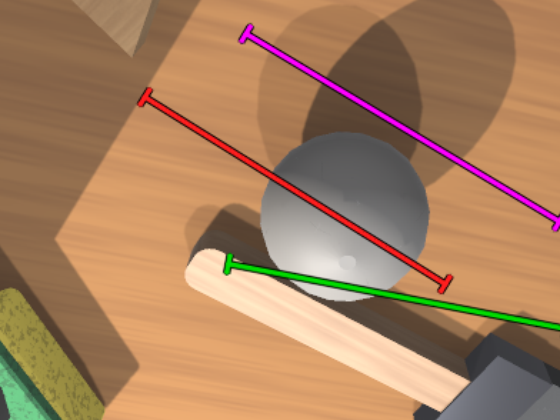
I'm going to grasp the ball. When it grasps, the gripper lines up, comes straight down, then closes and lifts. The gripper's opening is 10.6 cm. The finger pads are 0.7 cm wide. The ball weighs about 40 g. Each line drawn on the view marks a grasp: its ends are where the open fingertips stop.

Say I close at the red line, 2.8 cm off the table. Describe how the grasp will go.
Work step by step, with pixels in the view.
Open fingertips: [144, 97] and [445, 284]
Way in: clear.
The fingers overlap it by 2.2 cm from their tips.
Width at the pads: 4.9 cm
Once gripped, the pads press on it about 10° from head-on.
Weight: about 40 g
Center of mass: [344, 215], 0.0 cm horizontally from the middle of where it's gripped
The pads can hold that.
Answer: It's held firmly, and lifts cleanly.
